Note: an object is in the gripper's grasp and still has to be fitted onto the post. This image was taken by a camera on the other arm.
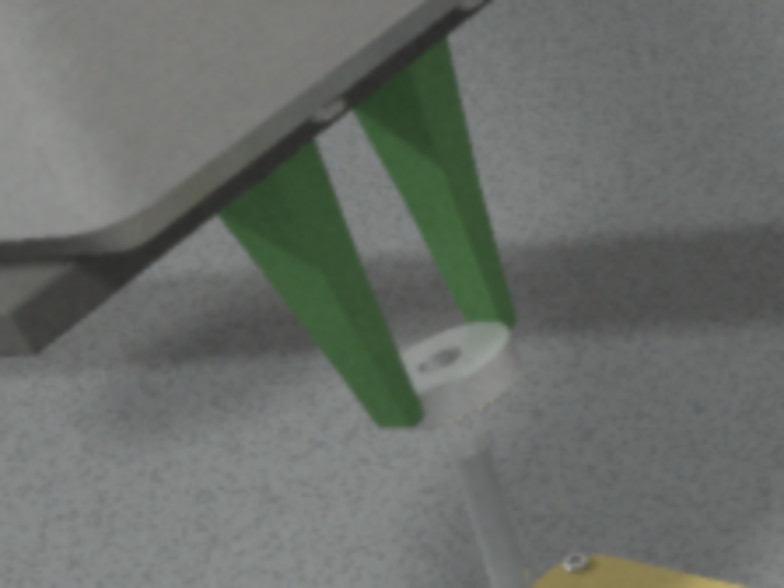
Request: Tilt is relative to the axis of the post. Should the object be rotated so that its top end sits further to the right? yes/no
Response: yes
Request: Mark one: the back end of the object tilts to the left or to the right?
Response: left
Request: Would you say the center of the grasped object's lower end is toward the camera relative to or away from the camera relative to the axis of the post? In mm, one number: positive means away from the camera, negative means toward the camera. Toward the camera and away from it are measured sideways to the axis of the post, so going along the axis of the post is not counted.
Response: 1
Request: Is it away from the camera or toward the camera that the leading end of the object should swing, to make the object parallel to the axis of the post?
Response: away
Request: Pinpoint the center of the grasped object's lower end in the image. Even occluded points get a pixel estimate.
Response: (457,391)
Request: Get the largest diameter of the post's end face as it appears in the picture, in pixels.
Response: 40
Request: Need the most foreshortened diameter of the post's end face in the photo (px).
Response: 21
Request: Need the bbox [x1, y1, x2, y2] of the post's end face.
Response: [449, 434, 488, 457]
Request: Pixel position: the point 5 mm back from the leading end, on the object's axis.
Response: (442,363)
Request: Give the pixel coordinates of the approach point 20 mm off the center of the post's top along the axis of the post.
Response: (435,335)
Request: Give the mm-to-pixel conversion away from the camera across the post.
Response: 3.5
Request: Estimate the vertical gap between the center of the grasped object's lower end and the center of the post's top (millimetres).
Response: 9
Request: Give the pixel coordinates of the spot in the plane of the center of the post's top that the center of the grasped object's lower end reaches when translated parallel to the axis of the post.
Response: (472,442)
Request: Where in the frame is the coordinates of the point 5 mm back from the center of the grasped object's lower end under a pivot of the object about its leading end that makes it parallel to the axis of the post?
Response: (448,363)
